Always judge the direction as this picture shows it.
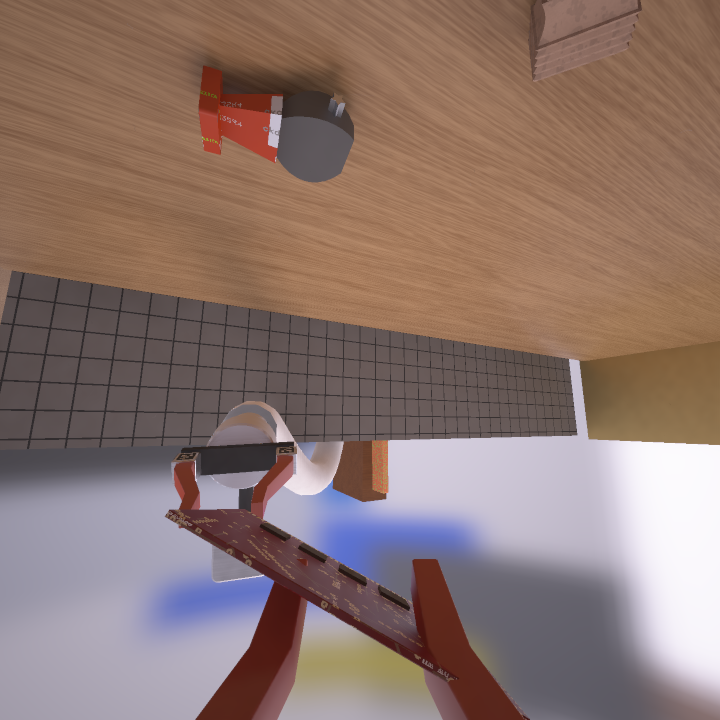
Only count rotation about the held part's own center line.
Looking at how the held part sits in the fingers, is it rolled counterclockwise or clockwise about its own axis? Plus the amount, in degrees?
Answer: 25° clockwise
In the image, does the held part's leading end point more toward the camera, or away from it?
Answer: Away
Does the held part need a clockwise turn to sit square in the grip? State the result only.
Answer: No
